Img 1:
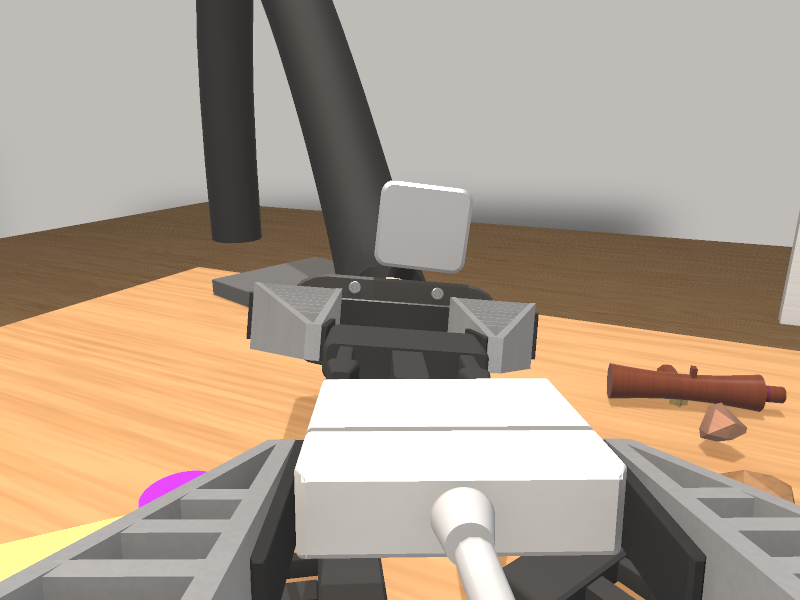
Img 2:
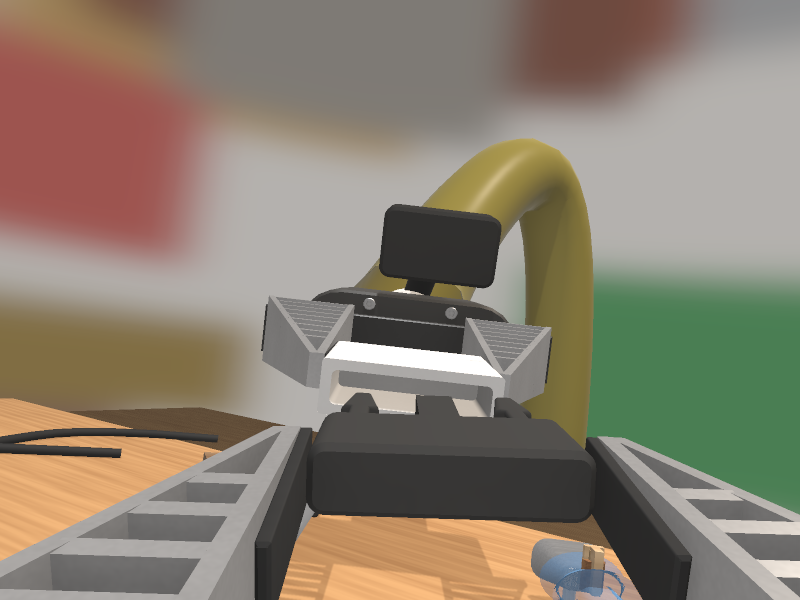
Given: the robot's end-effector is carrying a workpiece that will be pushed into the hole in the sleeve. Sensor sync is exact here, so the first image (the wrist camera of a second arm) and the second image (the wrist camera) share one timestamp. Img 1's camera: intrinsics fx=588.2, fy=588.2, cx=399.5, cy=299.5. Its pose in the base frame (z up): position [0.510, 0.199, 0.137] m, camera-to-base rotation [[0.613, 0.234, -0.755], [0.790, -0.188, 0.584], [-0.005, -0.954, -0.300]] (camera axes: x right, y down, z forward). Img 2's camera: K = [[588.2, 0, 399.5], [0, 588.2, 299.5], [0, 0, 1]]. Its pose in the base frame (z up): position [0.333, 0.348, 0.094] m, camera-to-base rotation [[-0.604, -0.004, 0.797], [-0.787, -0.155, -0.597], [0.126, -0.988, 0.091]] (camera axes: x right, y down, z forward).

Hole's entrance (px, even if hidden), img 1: (436, 412)
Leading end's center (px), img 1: (410, 394)
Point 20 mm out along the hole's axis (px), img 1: (427, 379)
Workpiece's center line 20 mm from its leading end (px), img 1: (406, 367)
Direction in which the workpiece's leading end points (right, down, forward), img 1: [0.03, 0.16, -0.99]
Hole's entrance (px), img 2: (411, 395)
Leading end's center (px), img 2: (432, 412)
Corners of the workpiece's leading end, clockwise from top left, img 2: (354, 392), (512, 397), (510, 432), (353, 427)
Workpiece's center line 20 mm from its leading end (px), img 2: (440, 441)
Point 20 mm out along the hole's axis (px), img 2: (414, 416)
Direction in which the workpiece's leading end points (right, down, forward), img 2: [-0.01, -0.05, 1.00]
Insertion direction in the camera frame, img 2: [-0.01, -0.04, 1.00]
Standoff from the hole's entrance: 11.9 mm
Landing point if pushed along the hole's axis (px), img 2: (429, 400)
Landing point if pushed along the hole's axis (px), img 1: (413, 415)
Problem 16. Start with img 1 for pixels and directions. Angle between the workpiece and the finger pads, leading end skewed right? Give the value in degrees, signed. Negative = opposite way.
0
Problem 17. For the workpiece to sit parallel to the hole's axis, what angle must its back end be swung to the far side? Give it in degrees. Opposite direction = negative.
-1
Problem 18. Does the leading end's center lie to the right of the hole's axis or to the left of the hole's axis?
Left
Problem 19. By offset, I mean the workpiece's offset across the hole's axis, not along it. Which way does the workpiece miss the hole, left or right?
left
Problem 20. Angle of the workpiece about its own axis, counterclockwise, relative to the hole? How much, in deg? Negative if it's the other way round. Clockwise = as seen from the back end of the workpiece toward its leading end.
4
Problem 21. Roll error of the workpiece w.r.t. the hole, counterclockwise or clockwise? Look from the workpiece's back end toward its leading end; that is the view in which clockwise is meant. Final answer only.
Counterclockwise
